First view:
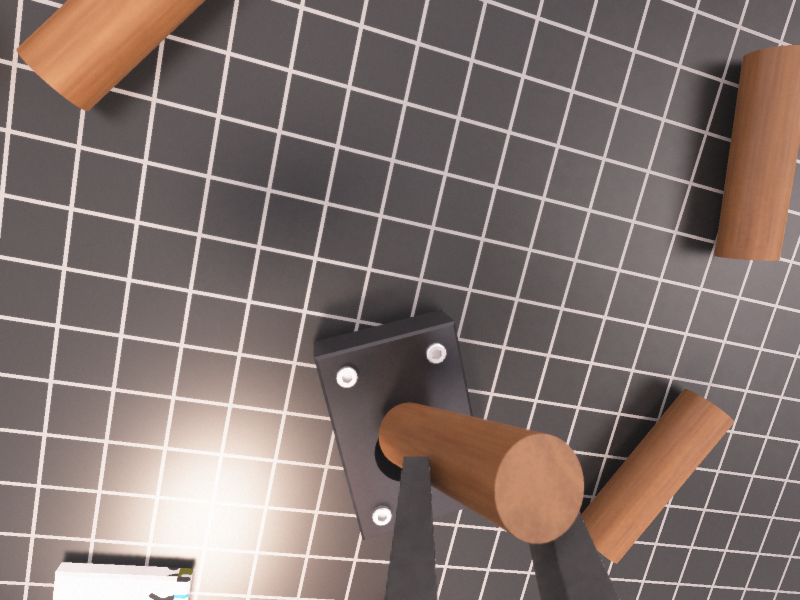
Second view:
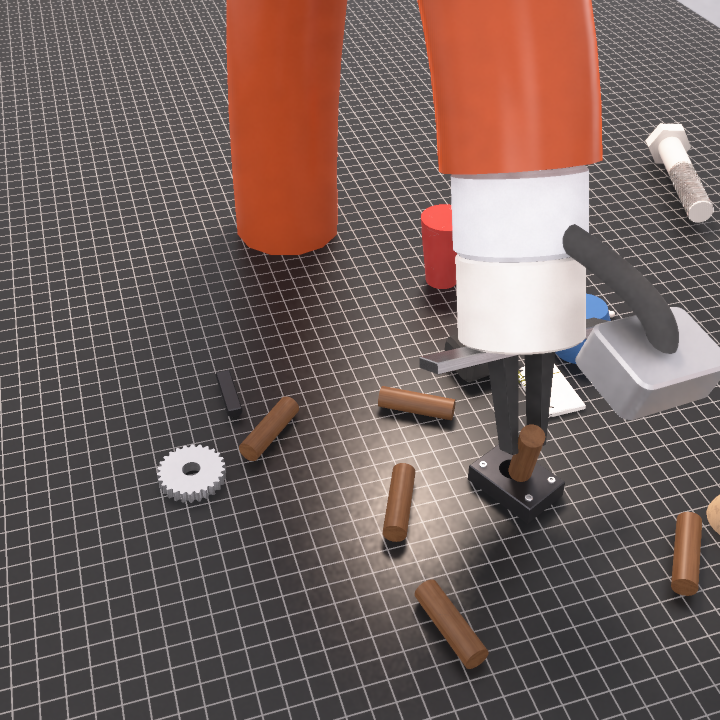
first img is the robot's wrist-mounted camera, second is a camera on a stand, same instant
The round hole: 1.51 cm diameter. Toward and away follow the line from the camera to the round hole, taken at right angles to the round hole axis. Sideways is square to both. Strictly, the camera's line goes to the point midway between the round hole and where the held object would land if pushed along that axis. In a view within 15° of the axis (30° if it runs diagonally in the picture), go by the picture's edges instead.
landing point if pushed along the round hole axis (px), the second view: [519, 474]
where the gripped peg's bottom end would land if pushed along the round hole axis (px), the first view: [405, 427]
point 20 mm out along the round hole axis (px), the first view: [430, 505]
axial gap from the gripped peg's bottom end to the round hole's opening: 3 mm

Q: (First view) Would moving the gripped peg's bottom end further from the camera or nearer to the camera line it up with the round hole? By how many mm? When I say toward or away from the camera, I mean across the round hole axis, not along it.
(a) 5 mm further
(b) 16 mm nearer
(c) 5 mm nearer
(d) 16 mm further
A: a

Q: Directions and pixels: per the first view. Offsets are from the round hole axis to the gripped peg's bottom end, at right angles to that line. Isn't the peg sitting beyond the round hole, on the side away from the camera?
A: No
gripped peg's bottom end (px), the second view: [520, 470]
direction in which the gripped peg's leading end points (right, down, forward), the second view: [0.01, 0.49, 0.87]
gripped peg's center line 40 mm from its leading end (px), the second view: [530, 440]
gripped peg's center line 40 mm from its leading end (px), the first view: [515, 477]
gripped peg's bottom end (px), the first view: [408, 434]

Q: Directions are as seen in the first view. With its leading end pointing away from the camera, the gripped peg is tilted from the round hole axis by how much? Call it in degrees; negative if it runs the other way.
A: 13

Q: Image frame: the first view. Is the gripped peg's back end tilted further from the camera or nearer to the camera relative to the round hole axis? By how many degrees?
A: nearer, 13°
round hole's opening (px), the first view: [408, 450]
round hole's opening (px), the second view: [512, 469]

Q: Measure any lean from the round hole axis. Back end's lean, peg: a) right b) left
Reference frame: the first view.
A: a

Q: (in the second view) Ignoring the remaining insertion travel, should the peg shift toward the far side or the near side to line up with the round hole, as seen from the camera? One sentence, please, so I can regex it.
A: It should shift toward the far side.

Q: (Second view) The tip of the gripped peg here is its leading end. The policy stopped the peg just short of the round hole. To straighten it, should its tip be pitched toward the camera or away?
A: Its tip should be pitched toward the camera.

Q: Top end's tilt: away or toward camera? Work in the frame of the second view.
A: toward
